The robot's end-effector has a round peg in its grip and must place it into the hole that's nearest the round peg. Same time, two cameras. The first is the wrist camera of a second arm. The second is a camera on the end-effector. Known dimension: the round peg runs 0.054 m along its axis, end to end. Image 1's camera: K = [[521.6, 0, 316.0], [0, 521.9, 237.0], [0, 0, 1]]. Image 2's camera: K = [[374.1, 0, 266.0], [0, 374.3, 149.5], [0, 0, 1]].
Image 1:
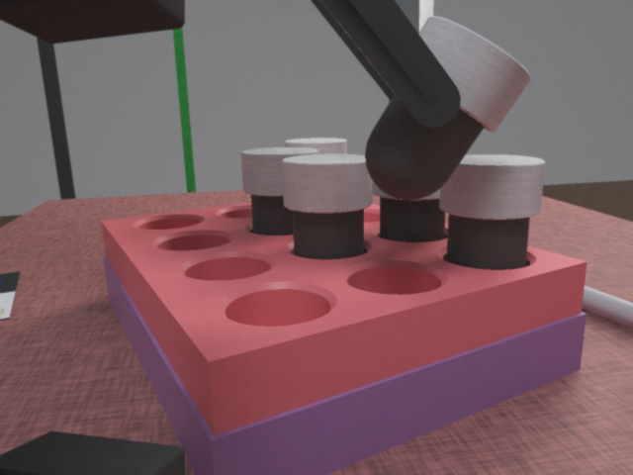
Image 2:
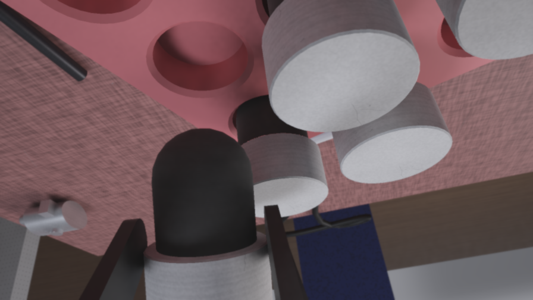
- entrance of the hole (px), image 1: [393, 275]

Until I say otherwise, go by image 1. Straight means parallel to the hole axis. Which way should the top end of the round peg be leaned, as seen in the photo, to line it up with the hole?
Left
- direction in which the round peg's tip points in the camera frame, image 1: [-0.51, 0.82, 0.28]
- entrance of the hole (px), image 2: [201, 63]

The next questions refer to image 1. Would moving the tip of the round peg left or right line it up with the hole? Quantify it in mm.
right, 3 mm

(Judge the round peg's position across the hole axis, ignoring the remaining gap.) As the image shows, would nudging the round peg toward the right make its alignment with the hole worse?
No
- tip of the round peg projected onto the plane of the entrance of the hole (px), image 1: [385, 276]
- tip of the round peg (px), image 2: [200, 128]
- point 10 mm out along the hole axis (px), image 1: [394, 248]
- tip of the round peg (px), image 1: [386, 192]
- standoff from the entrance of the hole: 30 mm
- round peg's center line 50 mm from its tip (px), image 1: [472, 58]
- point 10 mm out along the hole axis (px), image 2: [202, 85]
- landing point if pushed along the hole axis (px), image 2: [198, 57]
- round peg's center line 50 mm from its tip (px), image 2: [211, 293]

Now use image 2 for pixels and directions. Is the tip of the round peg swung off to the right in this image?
No.

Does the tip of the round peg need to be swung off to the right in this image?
Yes.

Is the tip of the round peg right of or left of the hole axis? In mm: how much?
left, 1 mm
